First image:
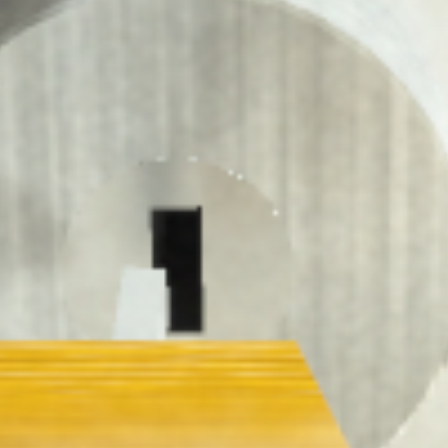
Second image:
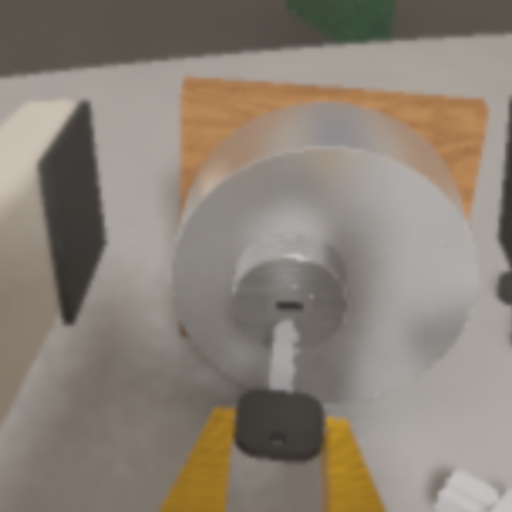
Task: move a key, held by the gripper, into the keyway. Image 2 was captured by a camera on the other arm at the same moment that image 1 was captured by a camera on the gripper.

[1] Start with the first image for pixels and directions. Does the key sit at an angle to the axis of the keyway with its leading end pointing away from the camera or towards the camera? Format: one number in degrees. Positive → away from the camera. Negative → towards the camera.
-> 2
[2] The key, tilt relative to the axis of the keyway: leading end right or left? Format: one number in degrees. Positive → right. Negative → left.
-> 0
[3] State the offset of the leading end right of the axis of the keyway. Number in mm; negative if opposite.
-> -1.4
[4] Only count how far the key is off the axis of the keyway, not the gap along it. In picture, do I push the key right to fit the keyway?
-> Yes
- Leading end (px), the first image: [146, 309]
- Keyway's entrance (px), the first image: [177, 271]
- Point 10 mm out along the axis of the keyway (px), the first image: [170, 342]
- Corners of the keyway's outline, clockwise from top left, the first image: [150, 207], [201, 206], [203, 333], [154, 333]
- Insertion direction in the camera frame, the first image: [0.04, -0.47, 0.88]
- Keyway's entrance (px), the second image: [289, 306]
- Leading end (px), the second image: [288, 323]
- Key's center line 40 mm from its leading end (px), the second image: [279, 428]
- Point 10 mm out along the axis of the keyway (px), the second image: [288, 328]
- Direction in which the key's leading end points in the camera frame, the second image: [0.05, -0.47, 0.88]
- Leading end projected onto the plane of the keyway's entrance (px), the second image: [288, 310]
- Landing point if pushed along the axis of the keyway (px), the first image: [151, 268]
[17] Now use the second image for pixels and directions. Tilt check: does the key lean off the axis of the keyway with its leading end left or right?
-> Right
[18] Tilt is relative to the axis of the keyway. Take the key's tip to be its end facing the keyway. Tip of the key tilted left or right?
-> Right
